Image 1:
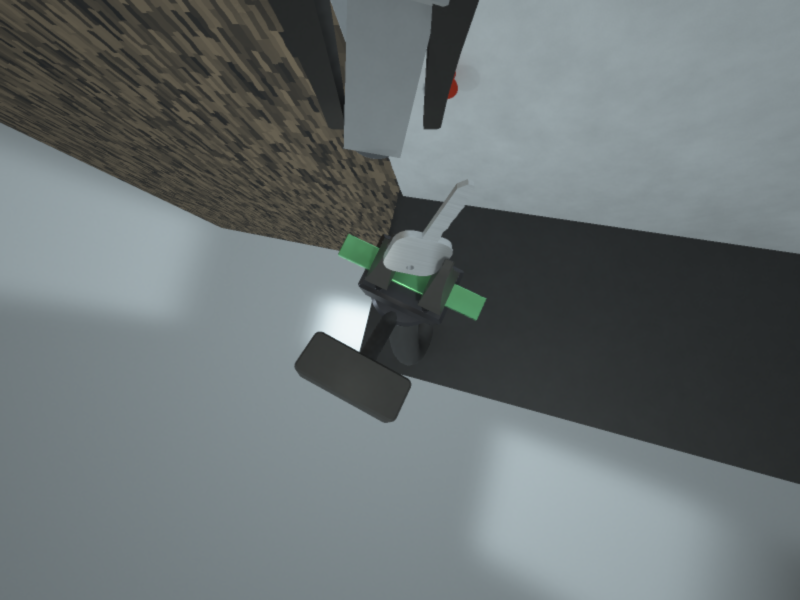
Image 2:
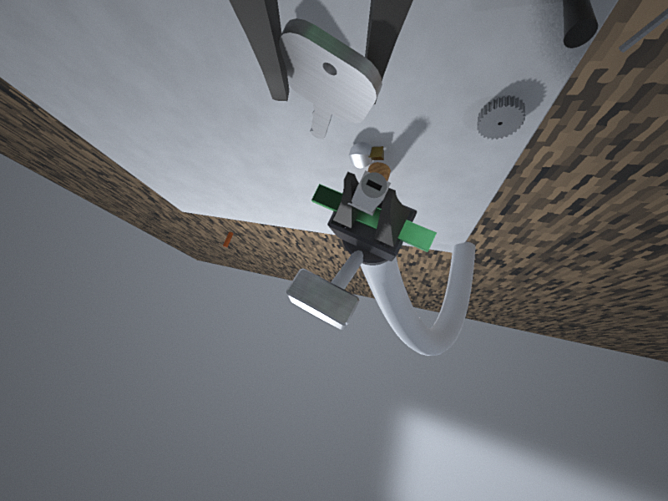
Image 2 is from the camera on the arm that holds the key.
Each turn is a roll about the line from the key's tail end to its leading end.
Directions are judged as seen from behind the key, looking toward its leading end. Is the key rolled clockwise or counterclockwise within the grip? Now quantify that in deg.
clockwise, 23°
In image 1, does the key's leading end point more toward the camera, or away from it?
toward
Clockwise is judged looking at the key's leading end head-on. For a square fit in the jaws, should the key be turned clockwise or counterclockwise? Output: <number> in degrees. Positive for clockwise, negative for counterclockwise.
+23
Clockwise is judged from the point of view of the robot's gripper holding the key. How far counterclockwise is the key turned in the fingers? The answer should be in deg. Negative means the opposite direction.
-23
